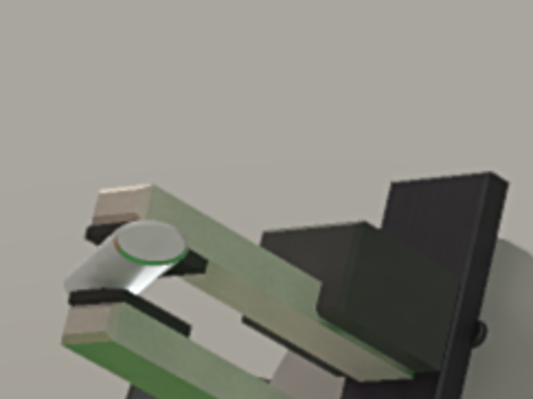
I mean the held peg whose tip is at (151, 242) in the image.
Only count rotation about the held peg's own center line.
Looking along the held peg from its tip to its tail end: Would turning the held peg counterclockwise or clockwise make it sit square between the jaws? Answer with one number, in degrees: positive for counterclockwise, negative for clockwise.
-10
